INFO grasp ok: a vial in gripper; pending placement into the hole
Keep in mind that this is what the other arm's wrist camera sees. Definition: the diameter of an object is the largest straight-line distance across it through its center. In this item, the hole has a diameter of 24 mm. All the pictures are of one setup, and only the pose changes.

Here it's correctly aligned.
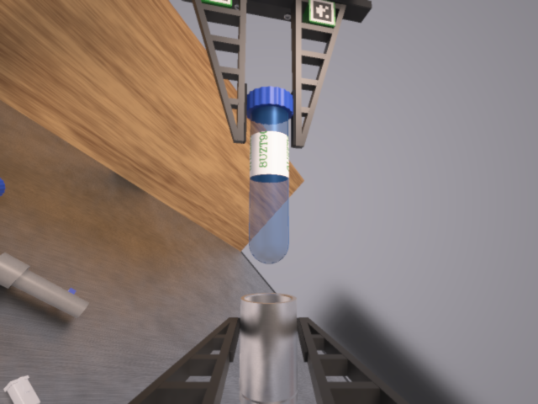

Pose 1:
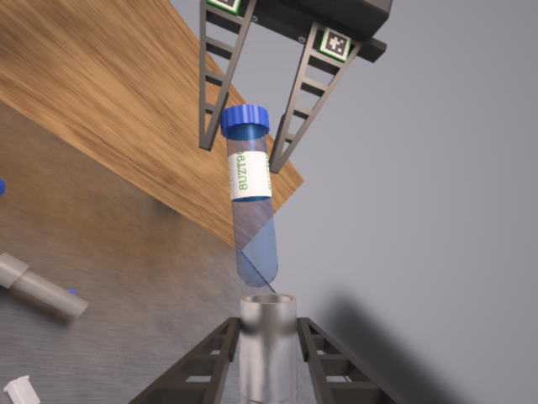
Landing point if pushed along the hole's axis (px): (259, 298)

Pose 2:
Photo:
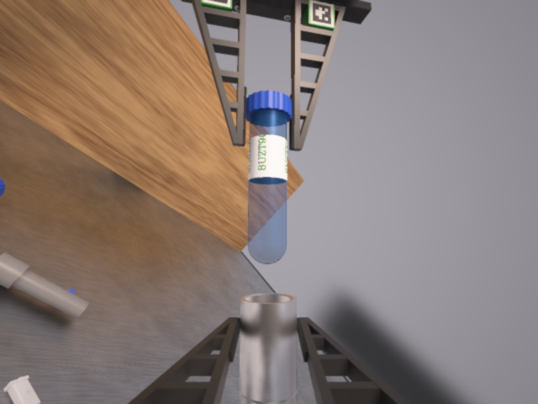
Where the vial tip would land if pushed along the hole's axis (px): (266, 296)

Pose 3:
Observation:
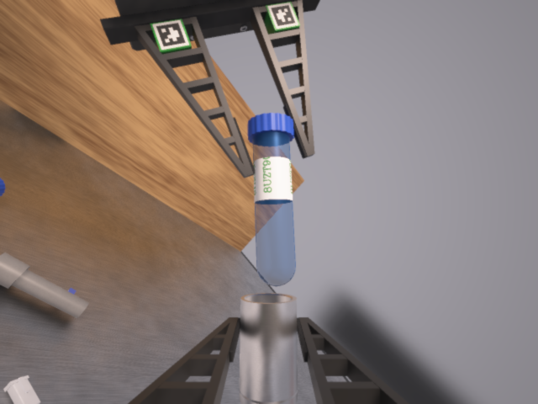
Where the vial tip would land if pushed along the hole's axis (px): (276, 295)

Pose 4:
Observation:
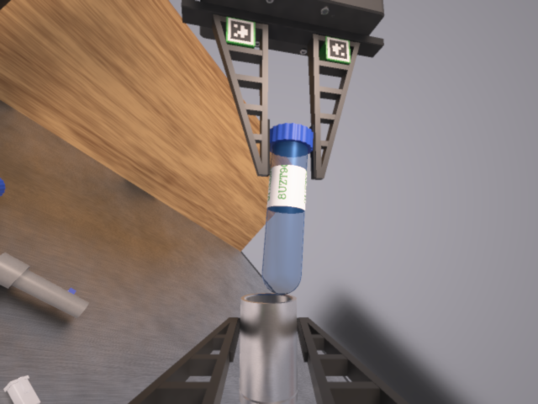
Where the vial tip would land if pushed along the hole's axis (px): (280, 296)

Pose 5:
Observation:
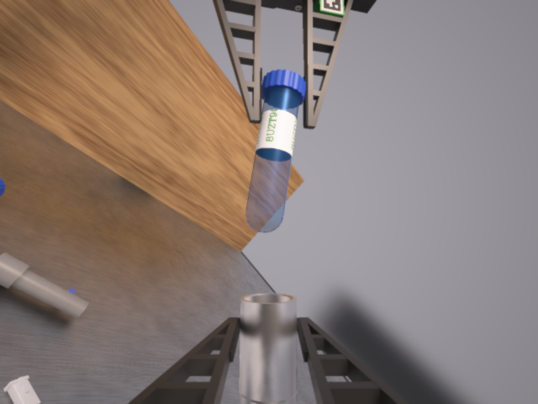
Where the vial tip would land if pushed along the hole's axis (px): (261, 295)

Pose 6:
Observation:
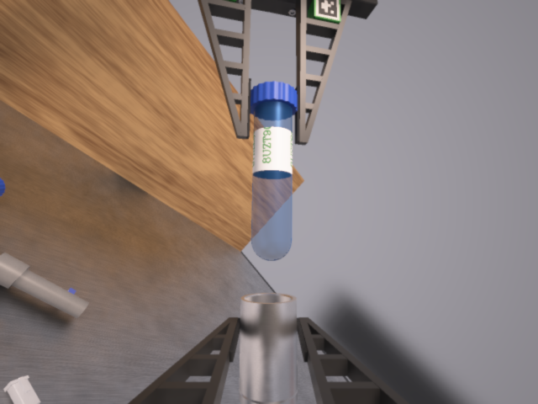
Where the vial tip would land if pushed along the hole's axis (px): (271, 298)

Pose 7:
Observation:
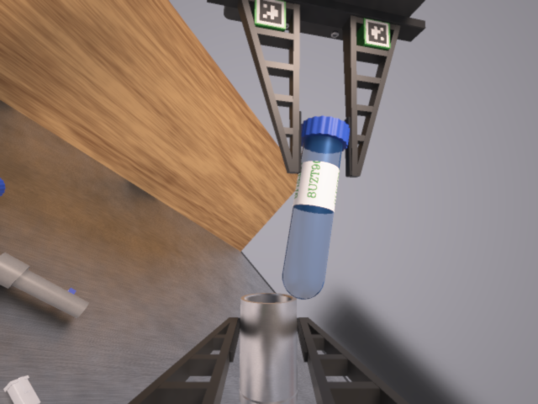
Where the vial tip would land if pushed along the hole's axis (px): (300, 300)
